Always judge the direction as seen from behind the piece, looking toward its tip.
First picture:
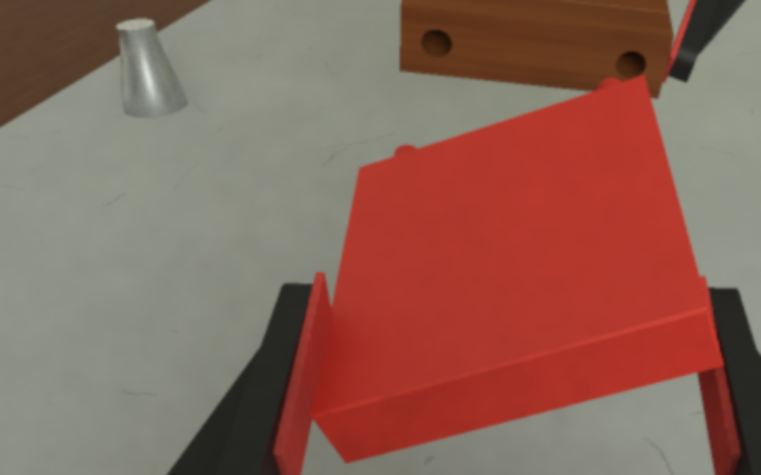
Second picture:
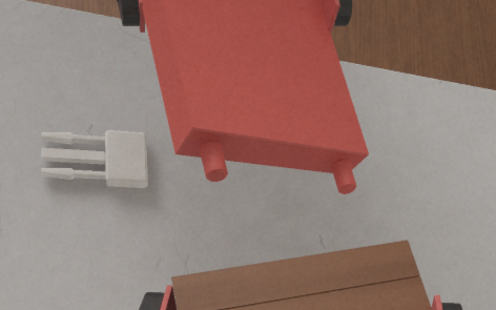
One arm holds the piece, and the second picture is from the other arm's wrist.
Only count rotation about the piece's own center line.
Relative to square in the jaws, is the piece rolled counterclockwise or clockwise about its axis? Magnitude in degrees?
Counterclockwise, 20°
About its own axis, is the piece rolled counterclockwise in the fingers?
Yes
